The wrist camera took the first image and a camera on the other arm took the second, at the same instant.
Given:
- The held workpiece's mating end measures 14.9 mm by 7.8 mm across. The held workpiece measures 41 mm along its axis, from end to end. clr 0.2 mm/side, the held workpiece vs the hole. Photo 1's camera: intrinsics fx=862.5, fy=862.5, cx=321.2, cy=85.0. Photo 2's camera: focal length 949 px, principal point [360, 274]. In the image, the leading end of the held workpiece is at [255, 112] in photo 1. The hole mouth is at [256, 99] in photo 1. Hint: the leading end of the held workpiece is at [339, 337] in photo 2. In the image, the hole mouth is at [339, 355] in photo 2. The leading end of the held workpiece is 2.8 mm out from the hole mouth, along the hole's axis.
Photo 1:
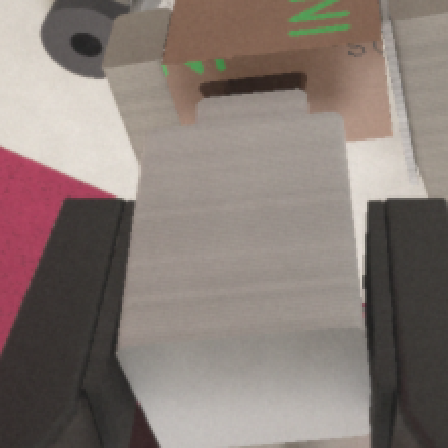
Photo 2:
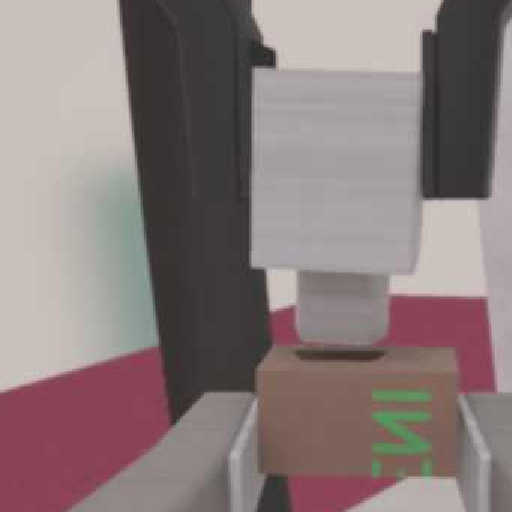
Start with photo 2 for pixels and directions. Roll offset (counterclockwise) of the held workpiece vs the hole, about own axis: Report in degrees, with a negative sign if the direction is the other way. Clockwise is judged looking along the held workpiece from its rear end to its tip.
-3.1
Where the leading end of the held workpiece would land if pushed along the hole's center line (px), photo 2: [339, 355]
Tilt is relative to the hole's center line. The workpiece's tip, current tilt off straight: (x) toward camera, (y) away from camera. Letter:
y
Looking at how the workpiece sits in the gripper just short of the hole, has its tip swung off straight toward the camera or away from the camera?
Its tip has swung 3.4° away from the camera.
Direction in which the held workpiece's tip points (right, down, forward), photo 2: [-0.03, 0.98, 0.18]
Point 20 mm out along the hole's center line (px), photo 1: [249, 208]
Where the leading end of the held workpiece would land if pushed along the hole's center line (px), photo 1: [255, 98]
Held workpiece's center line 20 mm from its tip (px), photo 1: [255, 231]
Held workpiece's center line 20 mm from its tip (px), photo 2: [342, 210]
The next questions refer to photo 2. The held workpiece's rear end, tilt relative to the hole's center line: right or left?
Right
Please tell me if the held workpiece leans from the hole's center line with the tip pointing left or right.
Left
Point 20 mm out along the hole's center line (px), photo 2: [339, 228]
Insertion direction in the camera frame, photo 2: [0.00, 0.99, 0.13]
